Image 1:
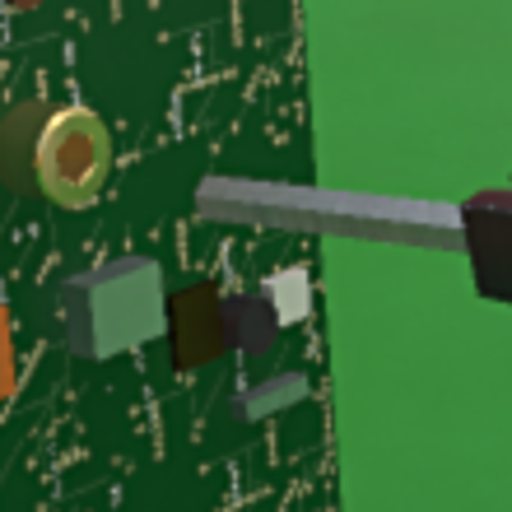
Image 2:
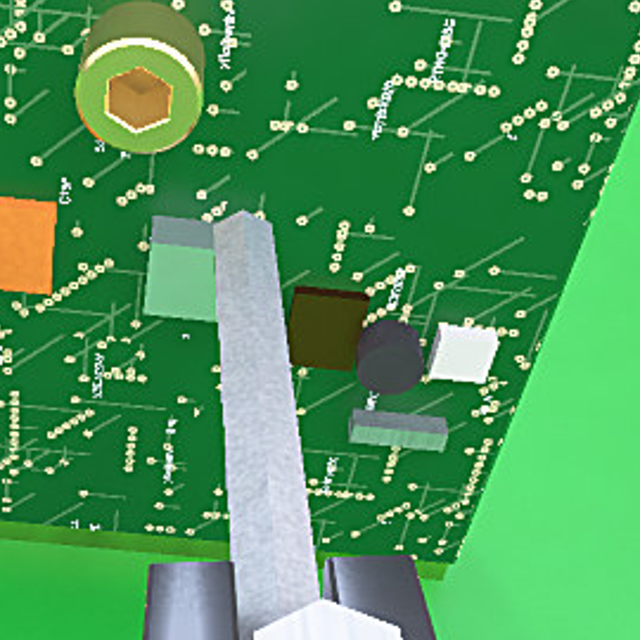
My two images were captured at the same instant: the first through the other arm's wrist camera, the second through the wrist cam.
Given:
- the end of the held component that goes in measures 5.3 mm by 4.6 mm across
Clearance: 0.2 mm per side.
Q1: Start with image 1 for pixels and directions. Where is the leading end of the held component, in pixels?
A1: (209, 197)
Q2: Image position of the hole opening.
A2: (76, 158)
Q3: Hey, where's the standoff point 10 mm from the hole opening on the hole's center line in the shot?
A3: (139, 172)
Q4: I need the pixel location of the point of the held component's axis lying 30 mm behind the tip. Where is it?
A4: (424, 224)
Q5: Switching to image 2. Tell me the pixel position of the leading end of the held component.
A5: (242, 236)
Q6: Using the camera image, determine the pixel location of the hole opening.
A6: (138, 100)
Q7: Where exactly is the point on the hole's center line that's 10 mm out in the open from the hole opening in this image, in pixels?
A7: (130, 163)
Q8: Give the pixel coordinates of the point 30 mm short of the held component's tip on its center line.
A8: (266, 496)
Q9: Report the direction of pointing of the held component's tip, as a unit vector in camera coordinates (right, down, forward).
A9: [-0.02, -0.62, 0.78]
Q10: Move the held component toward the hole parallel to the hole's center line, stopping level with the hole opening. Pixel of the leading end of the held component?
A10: (242, 169)
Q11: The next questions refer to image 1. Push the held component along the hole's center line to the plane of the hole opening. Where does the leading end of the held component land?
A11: (145, 182)
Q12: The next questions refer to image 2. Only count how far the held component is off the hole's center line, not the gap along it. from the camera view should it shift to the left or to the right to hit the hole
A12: to the left
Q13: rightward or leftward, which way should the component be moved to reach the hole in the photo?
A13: leftward
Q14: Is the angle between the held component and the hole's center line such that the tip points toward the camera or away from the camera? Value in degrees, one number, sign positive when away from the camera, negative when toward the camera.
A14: 4
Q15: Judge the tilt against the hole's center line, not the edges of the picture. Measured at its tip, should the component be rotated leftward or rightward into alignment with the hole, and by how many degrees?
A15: Rightward, 3°
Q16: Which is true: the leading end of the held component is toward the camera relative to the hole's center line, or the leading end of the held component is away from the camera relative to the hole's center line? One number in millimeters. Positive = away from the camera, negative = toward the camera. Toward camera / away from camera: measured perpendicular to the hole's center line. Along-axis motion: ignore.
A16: 5.9
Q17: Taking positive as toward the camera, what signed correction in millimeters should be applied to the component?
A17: +5.9 mm
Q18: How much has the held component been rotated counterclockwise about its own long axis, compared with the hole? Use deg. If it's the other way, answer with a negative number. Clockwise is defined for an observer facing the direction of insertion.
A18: 8
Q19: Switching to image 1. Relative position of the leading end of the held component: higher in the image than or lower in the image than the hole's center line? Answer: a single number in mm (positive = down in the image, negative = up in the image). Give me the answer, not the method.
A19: 0.9
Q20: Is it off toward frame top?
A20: No
